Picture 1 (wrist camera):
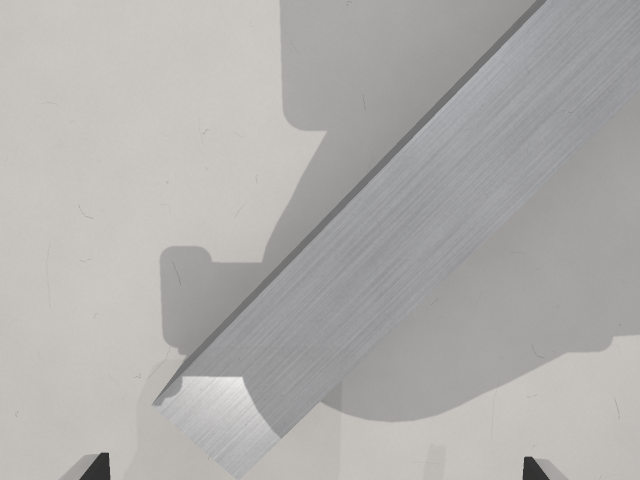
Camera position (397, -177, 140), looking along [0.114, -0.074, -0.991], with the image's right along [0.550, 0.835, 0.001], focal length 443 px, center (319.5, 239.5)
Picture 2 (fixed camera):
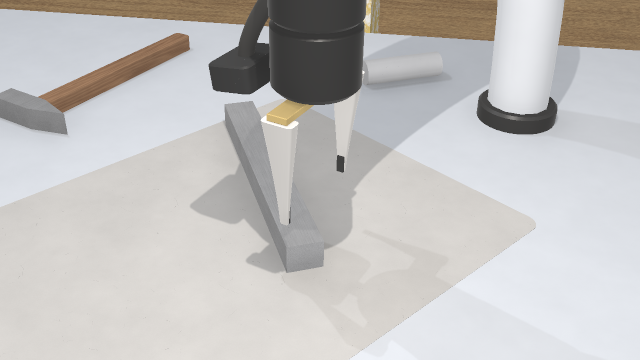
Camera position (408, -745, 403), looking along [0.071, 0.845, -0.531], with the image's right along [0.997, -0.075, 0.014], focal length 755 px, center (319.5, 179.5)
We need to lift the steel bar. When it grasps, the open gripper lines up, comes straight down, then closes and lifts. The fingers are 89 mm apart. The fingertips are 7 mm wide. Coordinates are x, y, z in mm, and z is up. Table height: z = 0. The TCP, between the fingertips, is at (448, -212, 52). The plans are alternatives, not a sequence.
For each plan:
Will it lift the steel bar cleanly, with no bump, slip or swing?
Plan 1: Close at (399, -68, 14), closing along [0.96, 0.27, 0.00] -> No.
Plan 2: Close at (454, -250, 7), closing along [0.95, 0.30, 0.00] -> No.
